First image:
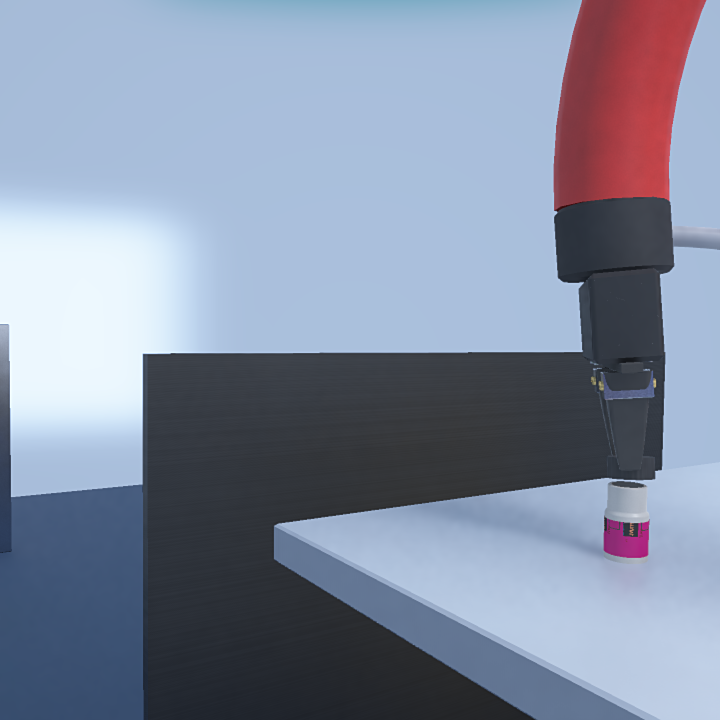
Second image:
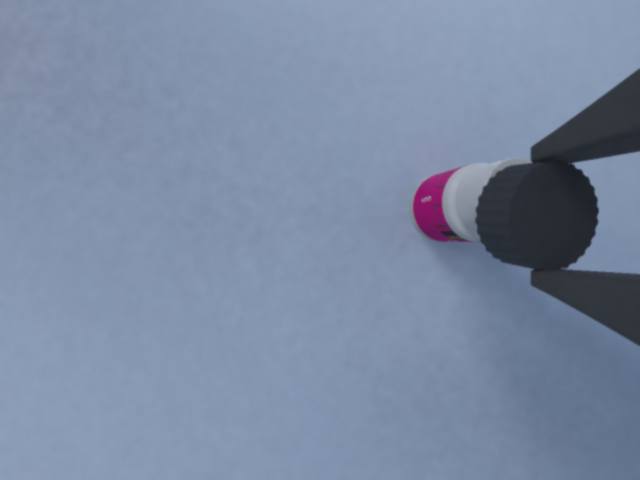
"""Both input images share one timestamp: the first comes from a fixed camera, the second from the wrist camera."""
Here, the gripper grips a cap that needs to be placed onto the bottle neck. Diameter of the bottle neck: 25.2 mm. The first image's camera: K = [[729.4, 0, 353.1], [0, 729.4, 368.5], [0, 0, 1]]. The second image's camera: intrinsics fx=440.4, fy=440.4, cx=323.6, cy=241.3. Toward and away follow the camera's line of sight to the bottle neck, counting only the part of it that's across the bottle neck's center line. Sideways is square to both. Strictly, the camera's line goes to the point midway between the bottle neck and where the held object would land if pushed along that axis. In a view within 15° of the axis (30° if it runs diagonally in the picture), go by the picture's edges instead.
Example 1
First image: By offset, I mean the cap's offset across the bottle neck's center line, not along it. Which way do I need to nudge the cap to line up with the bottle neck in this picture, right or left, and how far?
Left, 2 mm
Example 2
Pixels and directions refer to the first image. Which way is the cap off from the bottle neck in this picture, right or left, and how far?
Right, 2 mm
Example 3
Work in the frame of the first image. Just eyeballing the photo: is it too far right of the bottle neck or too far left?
It's too far right.
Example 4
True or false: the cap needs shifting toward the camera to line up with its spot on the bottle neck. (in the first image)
True
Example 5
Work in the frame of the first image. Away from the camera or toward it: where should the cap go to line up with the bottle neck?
Toward it
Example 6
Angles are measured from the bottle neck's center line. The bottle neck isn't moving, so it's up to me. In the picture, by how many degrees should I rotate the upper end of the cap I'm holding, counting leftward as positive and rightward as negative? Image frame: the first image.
-2°
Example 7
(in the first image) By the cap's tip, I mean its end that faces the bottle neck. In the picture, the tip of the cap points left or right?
right
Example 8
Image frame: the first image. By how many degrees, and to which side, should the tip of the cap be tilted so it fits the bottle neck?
2° to the left
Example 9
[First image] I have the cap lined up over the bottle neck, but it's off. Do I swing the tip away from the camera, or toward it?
Away from the camera.
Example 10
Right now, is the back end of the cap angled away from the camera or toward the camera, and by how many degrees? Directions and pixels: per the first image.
Away from the camera, 5 degrees
